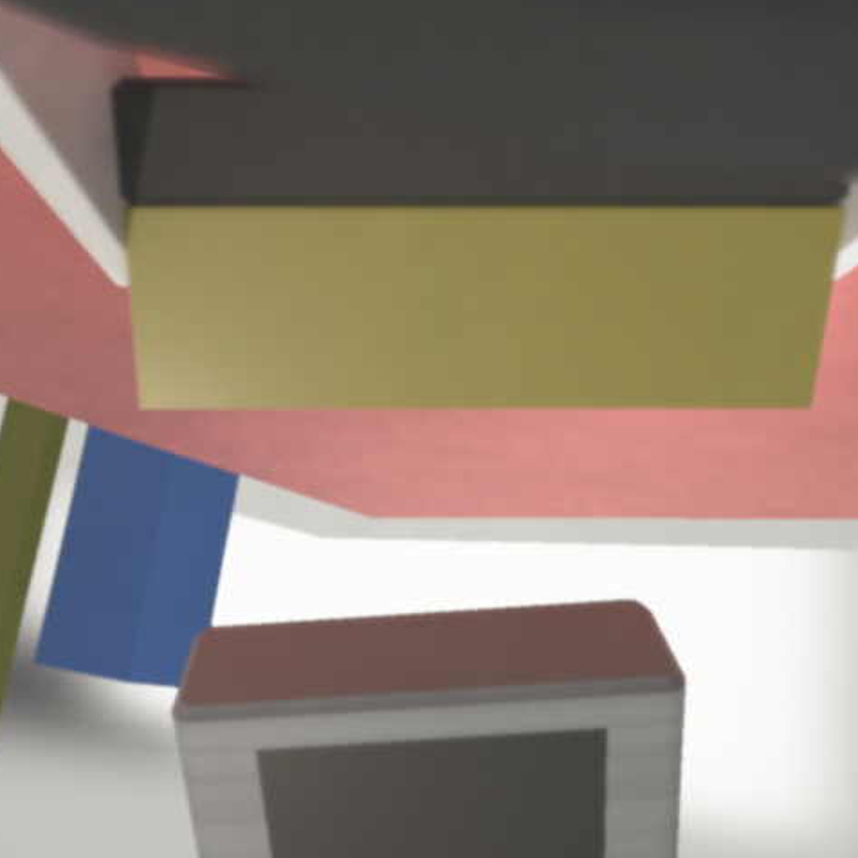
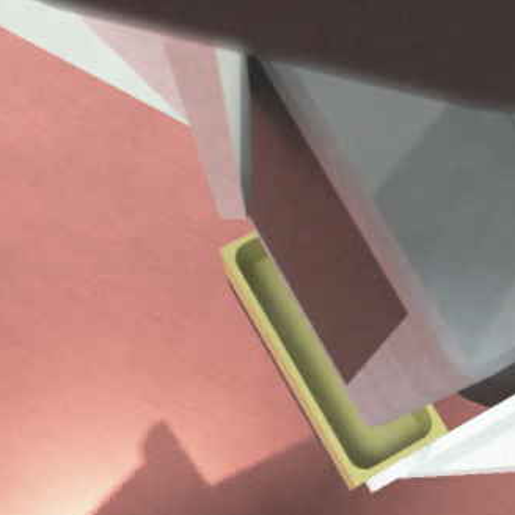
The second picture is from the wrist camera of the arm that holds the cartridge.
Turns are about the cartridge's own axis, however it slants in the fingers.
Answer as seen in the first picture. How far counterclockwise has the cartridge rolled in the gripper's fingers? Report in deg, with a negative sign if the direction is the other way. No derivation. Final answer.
-29

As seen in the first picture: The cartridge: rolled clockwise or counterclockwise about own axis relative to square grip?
clockwise
